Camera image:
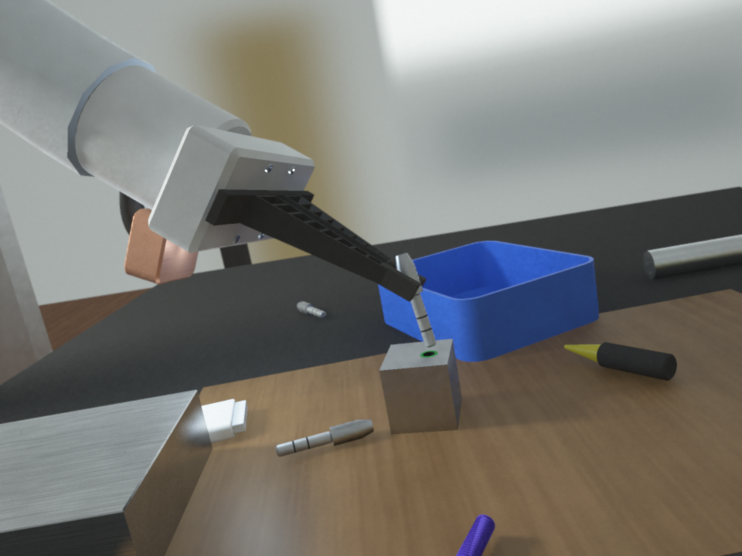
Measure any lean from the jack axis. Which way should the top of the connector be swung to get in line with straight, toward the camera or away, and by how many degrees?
Toward the camera, 10°
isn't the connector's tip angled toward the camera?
yes
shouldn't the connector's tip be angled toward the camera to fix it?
no
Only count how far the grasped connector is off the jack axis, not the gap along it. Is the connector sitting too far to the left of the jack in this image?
No
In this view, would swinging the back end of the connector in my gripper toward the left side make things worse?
Yes
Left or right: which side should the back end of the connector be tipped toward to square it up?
Right
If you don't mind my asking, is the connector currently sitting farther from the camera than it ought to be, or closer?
farther
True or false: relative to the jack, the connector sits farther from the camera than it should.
True
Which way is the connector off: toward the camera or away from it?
Away from the camera, 4.2 mm.
